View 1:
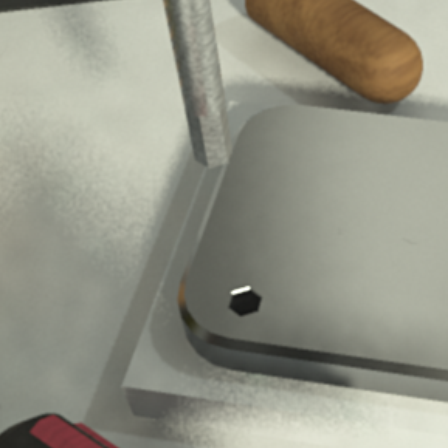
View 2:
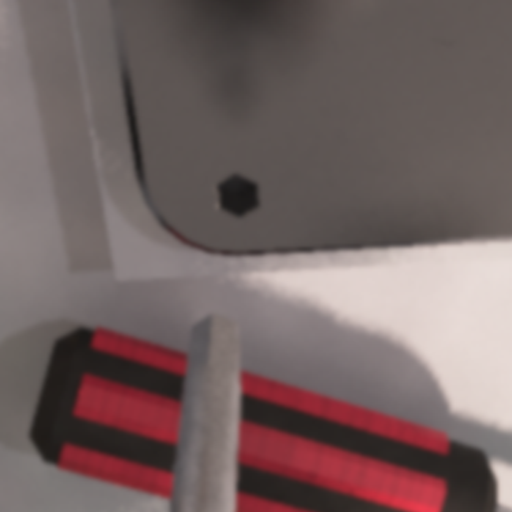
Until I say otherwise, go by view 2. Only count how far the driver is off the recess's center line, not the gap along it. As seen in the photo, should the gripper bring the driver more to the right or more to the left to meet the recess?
It should bring it more to the right.

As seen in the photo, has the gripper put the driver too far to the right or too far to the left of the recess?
It has put it too far to the left.

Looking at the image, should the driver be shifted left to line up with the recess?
No
